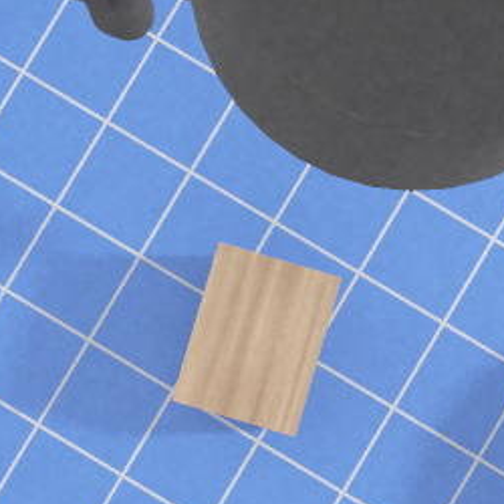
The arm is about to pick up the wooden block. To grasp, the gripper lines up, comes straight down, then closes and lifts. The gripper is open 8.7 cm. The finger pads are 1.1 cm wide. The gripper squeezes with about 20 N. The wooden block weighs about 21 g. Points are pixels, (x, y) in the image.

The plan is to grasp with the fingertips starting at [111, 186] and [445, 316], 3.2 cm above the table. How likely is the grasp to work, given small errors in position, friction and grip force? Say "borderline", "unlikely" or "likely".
unlikely
